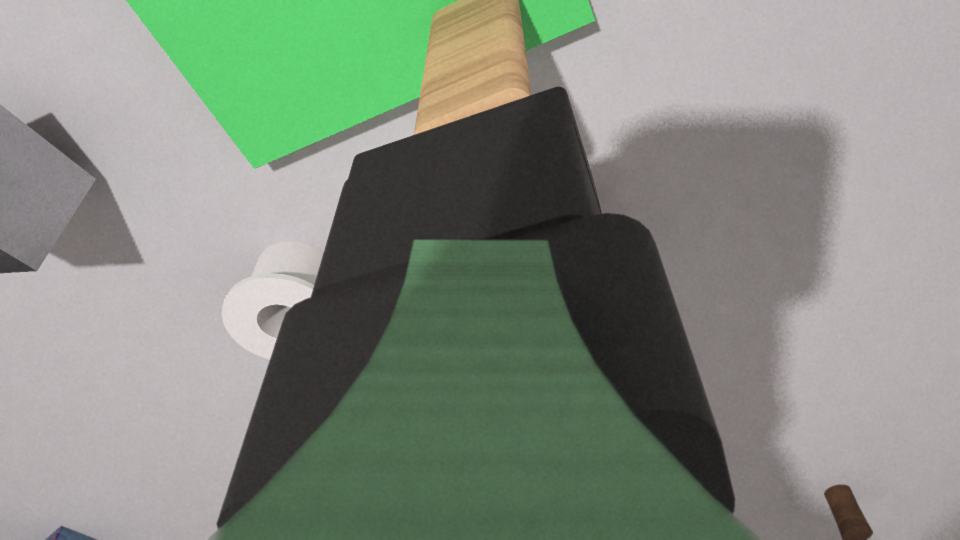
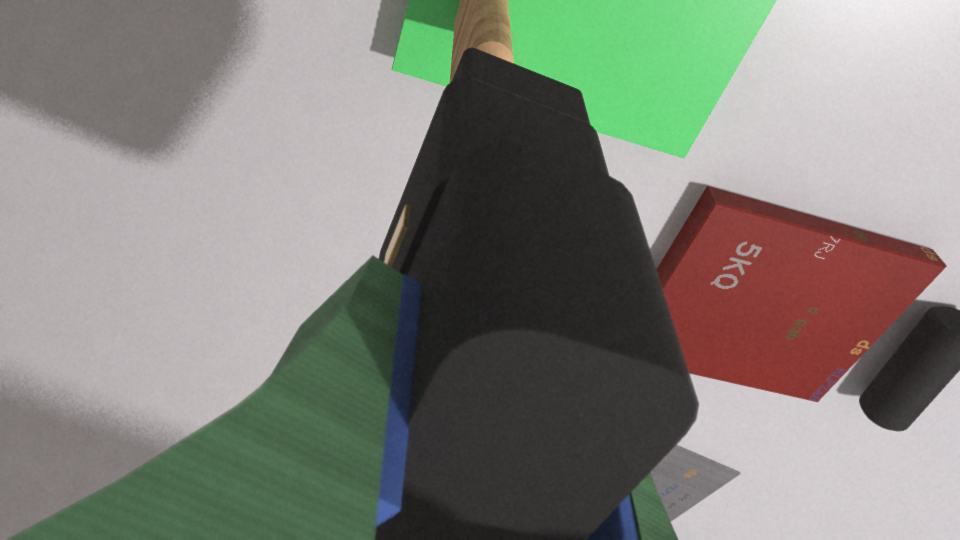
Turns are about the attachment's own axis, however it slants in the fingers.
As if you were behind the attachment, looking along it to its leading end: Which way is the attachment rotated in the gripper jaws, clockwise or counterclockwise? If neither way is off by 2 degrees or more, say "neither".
Counterclockwise

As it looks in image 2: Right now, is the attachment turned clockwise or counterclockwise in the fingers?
Counterclockwise

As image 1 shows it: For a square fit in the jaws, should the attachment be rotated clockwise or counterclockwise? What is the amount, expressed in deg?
Clockwise, 20 degrees

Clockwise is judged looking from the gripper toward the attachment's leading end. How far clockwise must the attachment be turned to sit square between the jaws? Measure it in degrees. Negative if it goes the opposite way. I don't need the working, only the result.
20
